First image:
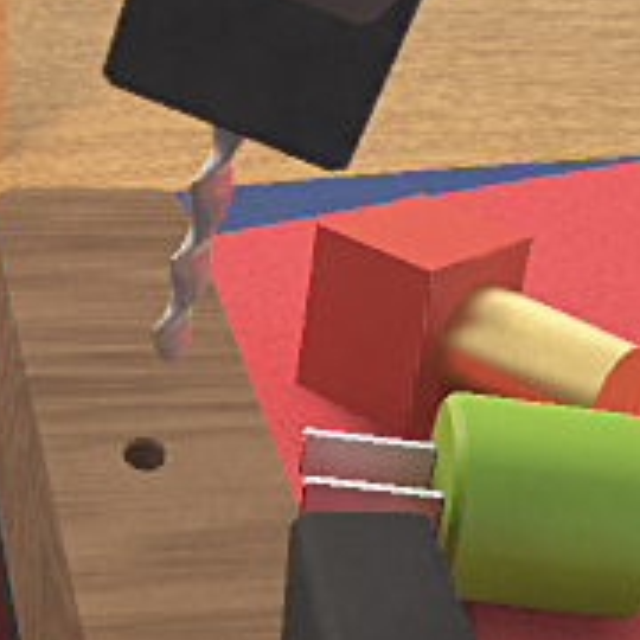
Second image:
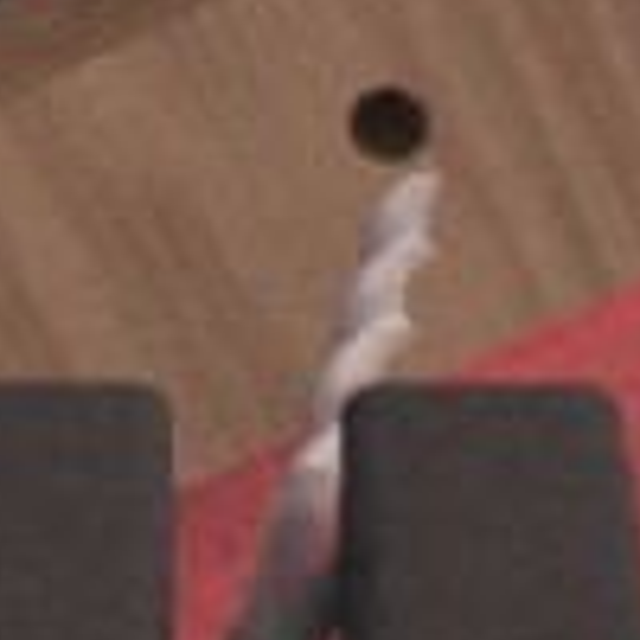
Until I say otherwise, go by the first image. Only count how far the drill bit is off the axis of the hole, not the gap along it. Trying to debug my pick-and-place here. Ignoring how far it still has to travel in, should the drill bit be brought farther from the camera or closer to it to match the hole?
Closer
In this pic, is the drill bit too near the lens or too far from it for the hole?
Too far
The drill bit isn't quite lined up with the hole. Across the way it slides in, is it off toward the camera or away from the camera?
away
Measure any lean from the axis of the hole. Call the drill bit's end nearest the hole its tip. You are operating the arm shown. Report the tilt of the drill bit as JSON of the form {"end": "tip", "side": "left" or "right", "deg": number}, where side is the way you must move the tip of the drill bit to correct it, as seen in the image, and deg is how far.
{"end": "tip", "side": "right", "deg": 3}
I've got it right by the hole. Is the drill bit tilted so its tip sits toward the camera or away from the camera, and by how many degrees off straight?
Tip away from the camera, 10°
